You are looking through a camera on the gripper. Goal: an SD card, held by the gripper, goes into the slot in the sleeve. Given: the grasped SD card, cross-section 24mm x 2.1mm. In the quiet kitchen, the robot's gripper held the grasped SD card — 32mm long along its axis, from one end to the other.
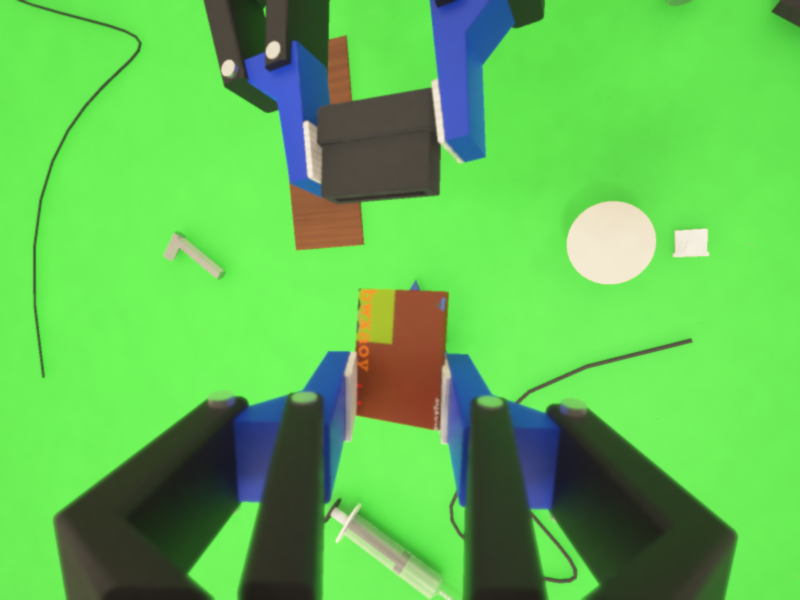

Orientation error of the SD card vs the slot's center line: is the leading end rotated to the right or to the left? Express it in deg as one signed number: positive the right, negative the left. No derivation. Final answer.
+2
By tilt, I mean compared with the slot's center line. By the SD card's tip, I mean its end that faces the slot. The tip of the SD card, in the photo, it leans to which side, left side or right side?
right
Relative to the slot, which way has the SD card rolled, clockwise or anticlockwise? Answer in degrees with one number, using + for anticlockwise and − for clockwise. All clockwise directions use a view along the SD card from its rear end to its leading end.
+7
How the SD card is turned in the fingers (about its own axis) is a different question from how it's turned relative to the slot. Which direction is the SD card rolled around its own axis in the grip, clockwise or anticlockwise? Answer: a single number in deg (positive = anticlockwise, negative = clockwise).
+30
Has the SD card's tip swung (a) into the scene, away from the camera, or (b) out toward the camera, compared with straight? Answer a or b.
b
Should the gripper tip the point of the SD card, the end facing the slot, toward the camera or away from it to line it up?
Away from it
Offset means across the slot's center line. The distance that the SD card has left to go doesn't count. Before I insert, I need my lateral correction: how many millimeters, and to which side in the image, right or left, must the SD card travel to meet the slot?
6 mm, left
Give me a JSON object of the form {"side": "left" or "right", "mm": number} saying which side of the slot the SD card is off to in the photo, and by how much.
{"side": "right", "mm": 6}
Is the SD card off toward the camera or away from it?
toward
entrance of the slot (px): (379, 196)
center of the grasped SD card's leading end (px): (402, 289)
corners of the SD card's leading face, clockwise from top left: (358, 288), (445, 291), (449, 291), (363, 288)
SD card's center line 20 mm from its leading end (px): (397, 372)
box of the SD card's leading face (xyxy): [358, 288, 449, 291]
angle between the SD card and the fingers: 75°
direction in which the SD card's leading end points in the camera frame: [0.06, -1.00, 0.01]
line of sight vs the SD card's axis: 88°
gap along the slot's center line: 24 mm
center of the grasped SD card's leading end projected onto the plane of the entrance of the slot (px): (404, 190)
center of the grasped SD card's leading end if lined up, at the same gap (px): (376, 291)
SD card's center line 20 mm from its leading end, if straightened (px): (399, 372)
